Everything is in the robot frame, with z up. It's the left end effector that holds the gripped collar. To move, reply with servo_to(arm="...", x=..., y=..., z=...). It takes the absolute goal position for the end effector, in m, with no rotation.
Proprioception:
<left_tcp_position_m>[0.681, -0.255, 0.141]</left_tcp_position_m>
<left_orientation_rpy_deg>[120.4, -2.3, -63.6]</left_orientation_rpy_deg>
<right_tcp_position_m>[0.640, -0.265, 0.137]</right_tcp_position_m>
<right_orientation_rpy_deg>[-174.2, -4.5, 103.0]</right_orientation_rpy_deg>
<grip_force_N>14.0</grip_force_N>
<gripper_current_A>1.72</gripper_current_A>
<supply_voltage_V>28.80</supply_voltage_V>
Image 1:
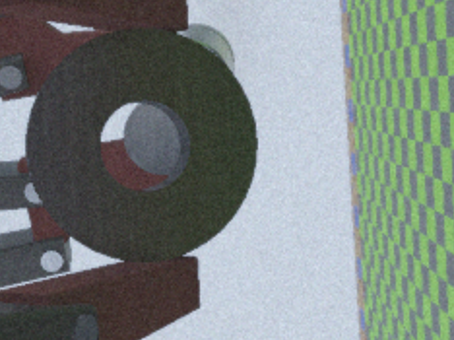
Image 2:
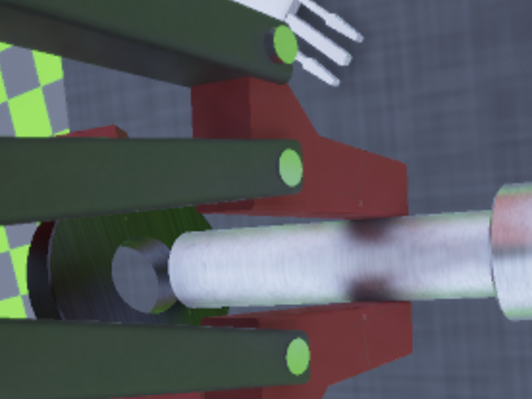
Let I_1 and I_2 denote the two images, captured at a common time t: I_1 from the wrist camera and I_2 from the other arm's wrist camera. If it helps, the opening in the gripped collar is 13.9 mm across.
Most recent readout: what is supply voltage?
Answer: 28.80 V
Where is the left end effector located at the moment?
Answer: [0.681, -0.255, 0.141]
